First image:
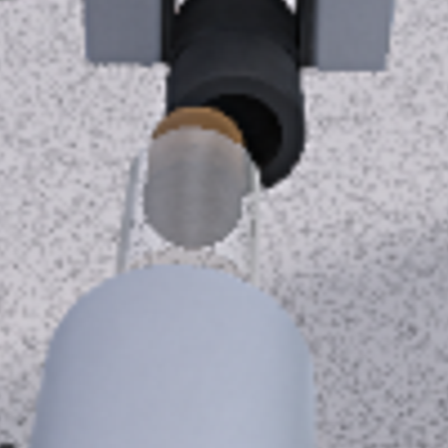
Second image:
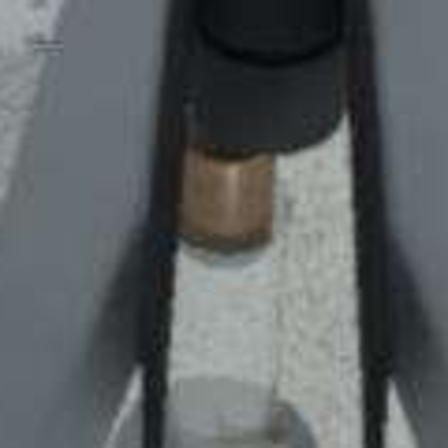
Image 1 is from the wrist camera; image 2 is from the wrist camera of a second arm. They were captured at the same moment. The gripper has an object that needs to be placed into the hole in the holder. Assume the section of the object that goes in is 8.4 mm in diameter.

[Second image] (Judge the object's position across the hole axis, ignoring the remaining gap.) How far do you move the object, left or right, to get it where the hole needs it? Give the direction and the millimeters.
3.4 mm right
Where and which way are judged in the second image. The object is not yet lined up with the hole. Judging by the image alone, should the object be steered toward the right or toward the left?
Toward the right
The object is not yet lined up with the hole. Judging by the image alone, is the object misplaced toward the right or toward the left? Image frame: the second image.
Toward the left
